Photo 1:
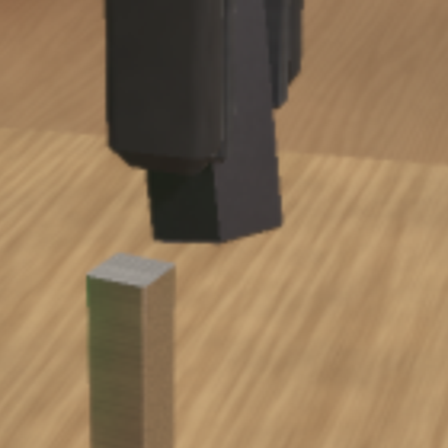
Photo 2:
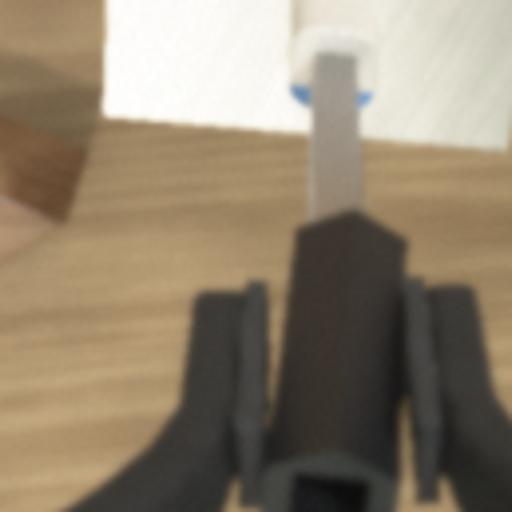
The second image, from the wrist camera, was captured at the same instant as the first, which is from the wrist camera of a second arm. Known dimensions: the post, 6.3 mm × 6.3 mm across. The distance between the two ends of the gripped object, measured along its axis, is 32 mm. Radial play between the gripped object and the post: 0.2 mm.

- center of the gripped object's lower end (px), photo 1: (216, 226)
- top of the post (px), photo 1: (131, 269)
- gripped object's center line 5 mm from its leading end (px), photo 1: (210, 171)
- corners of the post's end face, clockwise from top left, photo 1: (84, 275), (117, 252), (177, 263), (144, 287)
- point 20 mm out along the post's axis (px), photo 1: (129, 60)
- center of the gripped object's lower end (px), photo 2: (348, 256)
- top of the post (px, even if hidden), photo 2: (339, 294)
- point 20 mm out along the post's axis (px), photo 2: (342, 410)
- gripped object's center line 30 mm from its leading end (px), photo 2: (330, 483)
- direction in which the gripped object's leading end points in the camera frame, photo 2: [0.06, -0.57, 0.82]
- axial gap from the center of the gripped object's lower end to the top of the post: 0.58 cm
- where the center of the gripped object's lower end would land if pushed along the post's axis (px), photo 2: (347, 227)
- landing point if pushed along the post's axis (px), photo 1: (215, 286)
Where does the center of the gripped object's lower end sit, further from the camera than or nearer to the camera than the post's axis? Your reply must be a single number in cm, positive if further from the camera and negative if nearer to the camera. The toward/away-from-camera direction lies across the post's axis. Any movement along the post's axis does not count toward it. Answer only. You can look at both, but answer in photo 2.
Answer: -0.87
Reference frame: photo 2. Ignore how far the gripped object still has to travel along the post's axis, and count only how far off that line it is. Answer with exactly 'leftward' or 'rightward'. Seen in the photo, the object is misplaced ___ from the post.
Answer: rightward
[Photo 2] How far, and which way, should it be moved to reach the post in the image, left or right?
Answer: 1.1 mm left
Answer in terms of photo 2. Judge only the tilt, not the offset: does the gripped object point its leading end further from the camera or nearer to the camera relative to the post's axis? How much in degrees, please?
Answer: nearer, 8°
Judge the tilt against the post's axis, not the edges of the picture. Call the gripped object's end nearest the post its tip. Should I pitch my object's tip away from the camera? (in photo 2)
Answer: Yes.
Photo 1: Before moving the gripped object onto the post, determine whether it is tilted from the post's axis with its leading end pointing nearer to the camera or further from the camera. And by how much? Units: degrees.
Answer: nearer, 7°
